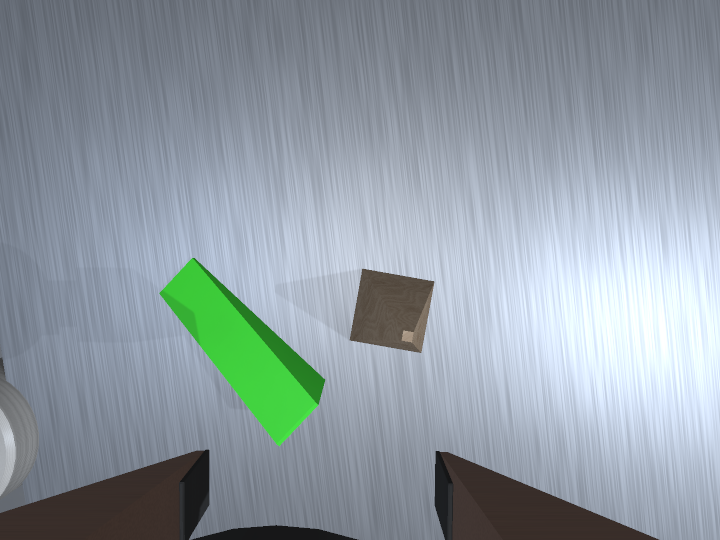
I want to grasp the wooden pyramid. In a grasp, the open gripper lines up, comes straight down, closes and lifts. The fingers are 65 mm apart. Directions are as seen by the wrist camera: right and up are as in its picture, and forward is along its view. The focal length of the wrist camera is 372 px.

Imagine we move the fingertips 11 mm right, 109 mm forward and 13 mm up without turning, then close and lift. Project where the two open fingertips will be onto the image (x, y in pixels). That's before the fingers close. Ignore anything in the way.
(304, 350) and (416, 351)

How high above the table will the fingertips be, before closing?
27 mm

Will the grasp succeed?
No.

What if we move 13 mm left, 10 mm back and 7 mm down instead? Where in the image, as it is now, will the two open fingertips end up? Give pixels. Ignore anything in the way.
(144, 525) and (392, 527)

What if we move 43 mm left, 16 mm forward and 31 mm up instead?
(98, 356) and (294, 358)

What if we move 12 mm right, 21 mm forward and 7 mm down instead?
(268, 464) and (455, 465)

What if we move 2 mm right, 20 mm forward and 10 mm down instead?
(239, 472) and (428, 474)

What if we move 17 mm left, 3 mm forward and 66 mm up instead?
(157, 249) and (376, 251)

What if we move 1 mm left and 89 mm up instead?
(207, 167) and (431, 169)

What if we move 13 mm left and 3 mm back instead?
(159, 482) and (390, 483)

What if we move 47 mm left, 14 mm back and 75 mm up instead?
(2, 210) and (261, 212)
